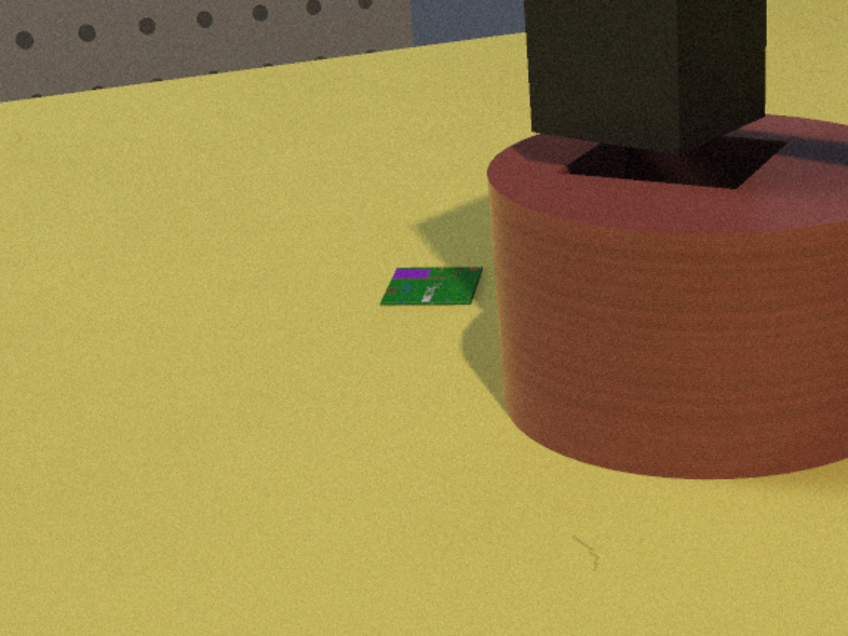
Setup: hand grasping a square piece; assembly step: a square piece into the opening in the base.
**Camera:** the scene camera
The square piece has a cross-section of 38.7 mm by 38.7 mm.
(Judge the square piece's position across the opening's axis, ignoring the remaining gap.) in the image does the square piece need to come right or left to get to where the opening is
right

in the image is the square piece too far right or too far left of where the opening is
too far left

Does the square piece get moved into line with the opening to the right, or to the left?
right
